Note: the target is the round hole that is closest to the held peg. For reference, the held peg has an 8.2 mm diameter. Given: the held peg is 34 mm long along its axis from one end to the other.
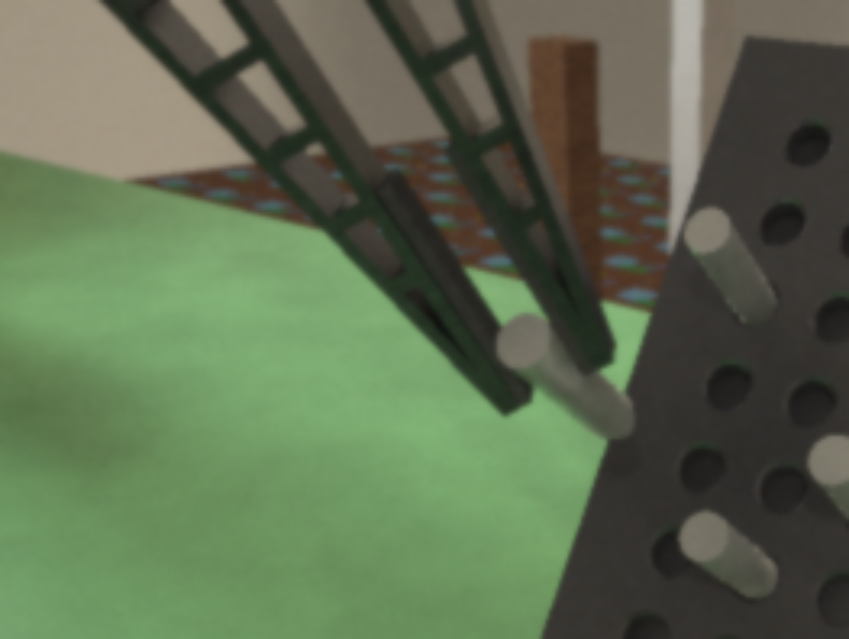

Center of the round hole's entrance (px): [699, 467]
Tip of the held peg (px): [622, 426]
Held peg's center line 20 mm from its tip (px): [568, 379]
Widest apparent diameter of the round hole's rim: 48 px
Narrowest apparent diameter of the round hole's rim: 42 px
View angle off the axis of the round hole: 27°
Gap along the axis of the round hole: 28.5 mm
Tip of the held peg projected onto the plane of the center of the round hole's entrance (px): [682, 478]
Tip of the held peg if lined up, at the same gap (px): [641, 414]
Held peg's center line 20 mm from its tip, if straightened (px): [568, 379]

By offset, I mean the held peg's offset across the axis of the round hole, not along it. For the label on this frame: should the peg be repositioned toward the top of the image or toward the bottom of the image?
Top

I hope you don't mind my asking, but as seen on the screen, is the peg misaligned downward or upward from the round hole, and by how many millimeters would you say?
Downward, 1.8 mm

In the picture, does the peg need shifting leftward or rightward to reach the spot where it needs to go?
It needs shifting rightward.

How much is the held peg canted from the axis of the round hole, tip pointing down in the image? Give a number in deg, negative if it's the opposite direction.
0
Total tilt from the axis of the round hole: 0°
